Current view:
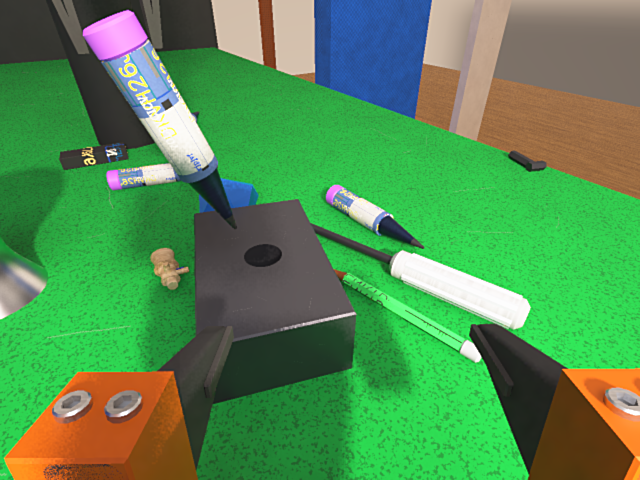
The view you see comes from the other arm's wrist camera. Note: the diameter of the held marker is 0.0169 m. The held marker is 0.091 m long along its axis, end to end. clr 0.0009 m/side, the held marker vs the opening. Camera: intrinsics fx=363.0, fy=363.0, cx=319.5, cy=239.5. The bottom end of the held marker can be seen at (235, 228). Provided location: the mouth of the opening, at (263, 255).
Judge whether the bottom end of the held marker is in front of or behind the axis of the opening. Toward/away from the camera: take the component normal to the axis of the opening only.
behind
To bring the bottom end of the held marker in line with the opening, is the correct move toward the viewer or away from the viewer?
toward
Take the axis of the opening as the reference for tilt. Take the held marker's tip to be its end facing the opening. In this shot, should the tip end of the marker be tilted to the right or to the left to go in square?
It should be tilted to the left.
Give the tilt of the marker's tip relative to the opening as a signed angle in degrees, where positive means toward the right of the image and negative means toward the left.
+18°
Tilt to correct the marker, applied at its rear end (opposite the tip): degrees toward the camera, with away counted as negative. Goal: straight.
-6°
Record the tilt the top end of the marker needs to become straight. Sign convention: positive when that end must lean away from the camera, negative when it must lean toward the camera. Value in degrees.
6°
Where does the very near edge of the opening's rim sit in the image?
(265, 266)
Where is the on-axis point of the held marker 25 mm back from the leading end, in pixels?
(210, 187)
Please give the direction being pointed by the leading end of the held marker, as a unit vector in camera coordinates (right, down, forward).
[0.28, 0.68, 0.67]
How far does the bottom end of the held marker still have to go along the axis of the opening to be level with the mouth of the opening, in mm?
13.9 mm
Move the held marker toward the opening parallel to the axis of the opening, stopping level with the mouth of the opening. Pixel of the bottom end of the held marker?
(239, 251)
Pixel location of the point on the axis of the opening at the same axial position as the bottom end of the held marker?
(260, 231)
